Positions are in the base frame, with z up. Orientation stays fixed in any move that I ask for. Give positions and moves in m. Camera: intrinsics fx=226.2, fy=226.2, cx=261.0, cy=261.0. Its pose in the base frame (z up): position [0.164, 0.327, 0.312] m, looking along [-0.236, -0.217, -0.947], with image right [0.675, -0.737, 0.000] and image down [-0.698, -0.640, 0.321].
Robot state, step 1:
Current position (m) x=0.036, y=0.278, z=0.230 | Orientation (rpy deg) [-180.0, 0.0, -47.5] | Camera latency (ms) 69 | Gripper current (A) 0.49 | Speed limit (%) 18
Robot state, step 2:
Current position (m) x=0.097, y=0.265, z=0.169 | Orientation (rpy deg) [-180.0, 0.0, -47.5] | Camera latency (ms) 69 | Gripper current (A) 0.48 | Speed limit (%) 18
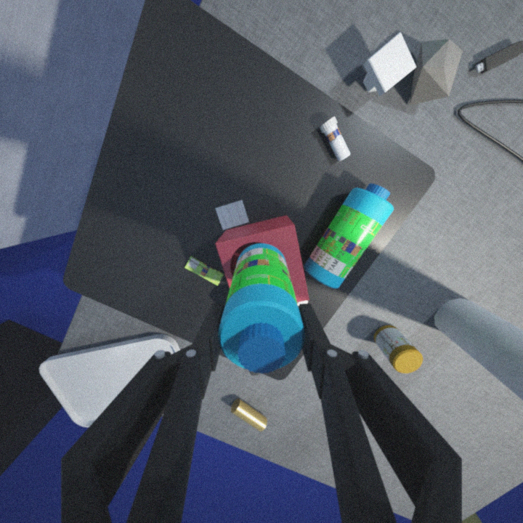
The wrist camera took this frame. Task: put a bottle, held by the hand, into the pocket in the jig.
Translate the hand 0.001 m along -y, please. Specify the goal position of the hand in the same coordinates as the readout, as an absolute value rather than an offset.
x=0.097, y=0.264, z=0.169

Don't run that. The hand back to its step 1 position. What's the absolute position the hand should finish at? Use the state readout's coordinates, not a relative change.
x=0.036, y=0.278, z=0.230

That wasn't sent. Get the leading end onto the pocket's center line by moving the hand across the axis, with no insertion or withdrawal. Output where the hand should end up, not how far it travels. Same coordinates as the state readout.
x=0.092, y=0.269, z=0.169
